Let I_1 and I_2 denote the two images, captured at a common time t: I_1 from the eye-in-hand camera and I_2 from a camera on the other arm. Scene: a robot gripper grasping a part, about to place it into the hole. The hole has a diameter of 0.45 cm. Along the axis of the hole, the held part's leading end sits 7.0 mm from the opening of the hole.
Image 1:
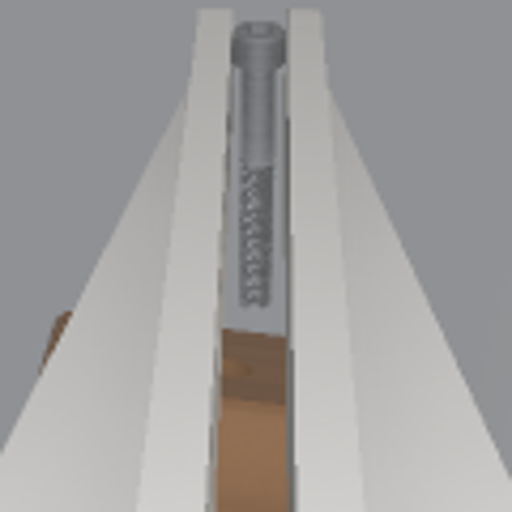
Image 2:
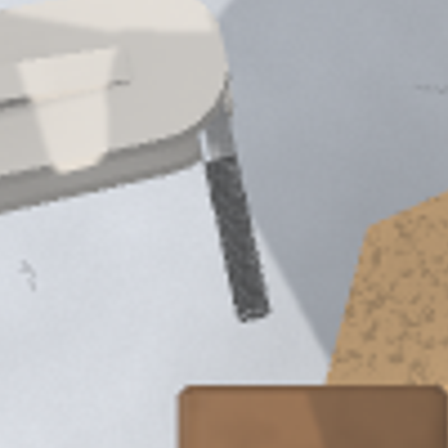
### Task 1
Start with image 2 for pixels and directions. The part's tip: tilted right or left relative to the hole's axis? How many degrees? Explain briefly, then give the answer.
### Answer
Tip at [254, 316]
10 mm back along its center line: [229, 200]
If it were straight, that would be at [255, 194]
The difference has a component of 26.3 px left
At about 12.19 px/mm, that's 26.3 / 12.19 = 2.2 mm
Its back end leans asin(2.2 / 10) = 13° that way, so its tip points right
Answer: right, 13 degrees

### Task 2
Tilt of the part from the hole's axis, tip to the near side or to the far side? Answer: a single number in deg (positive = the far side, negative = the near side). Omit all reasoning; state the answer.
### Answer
-6

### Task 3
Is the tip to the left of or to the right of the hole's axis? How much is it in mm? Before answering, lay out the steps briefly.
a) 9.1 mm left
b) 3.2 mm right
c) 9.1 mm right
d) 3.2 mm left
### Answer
Tip at [254, 316], hole at [293, 403]
Gap along the axis ≈ 7.0 mm
Pushed straight in, it lands at [254, 402]
Its miss has a component of 39.4 px left
Scale that way ≈ 12.37 px/mm
Offset = 39.4 / 12.37 = 3.2 mm
Answer: d

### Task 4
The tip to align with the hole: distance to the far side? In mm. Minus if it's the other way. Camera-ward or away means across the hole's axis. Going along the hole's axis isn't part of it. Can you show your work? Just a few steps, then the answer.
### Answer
Image 2: tip at [254, 316], hole at [293, 403]
Image 1: tip at [254, 302], hole at [229, 368]
Let g be the gap along the axis, d the offset away from image 2's camera, and s the offset to the right in image 2
s ≈ -3.2 mm
In image 2 it looks 7.1 mm out along the axis: 1.0 g - 0.07 d = 7.1
In image 1 it looks 1.5 mm across the axis (right is positive): -1.0 d - 0.05 s = 1.5
Solving: g = 7.0 mm, d = -1.3 mm
Answer: 1.3

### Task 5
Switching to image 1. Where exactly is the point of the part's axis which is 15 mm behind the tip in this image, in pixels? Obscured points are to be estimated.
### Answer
[257, 142]

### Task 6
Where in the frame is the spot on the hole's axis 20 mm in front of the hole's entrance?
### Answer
[257, 144]

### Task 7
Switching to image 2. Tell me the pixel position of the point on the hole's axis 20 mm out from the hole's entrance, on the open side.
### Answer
[294, 161]

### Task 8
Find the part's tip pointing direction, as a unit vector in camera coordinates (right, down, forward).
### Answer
[0.22, 0.94, -0.26]

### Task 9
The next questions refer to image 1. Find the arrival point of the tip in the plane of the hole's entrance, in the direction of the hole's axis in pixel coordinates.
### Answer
[244, 381]

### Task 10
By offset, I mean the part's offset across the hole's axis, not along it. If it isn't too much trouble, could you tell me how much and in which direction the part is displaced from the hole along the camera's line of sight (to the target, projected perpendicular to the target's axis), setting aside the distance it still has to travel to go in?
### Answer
3.1 mm toward the camera

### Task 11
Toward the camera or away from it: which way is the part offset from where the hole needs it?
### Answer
Toward
